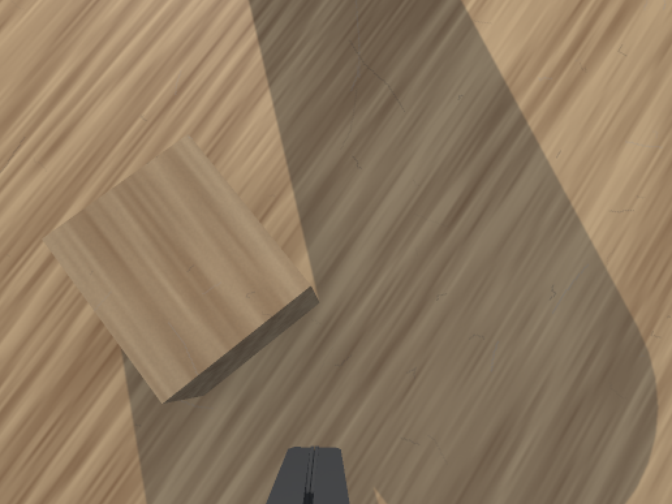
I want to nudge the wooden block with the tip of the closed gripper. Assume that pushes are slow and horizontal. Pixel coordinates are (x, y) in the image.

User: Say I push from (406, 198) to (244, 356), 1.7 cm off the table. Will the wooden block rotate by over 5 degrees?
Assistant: Yes
